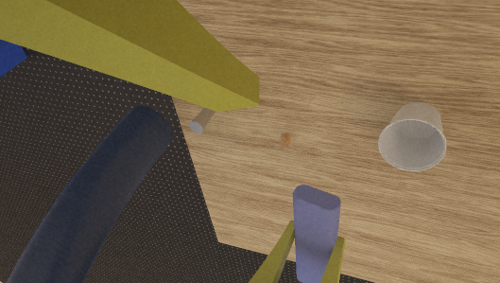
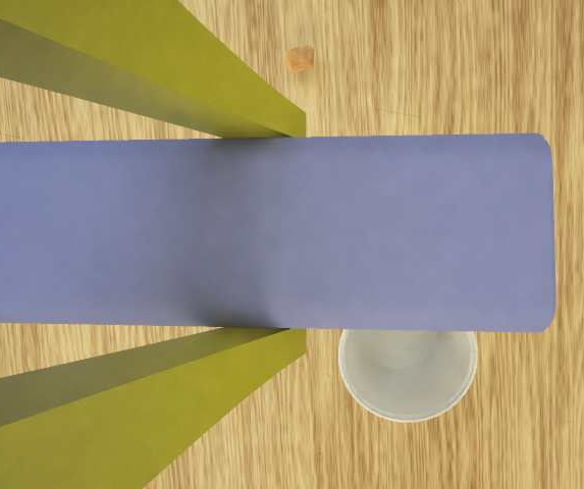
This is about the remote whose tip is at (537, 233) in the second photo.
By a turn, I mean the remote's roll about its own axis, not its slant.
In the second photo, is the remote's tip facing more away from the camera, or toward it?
away
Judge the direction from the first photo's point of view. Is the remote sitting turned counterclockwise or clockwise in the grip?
clockwise
